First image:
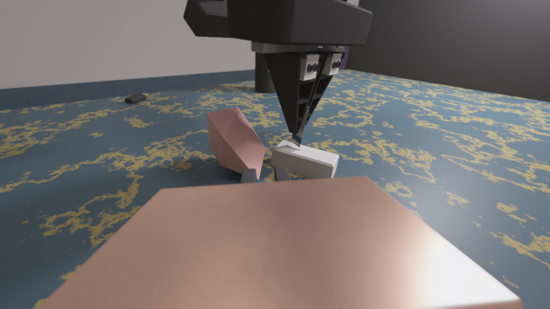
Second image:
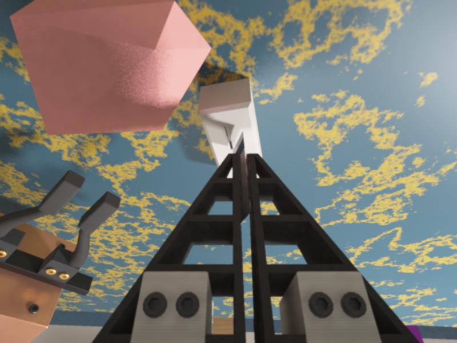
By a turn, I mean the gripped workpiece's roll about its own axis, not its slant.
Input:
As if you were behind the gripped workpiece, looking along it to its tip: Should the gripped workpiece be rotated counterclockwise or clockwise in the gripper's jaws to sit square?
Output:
counterclockwise
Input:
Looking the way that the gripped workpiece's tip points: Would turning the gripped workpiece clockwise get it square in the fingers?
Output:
no
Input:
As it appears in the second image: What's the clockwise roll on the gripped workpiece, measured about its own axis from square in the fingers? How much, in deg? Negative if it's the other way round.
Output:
17.5
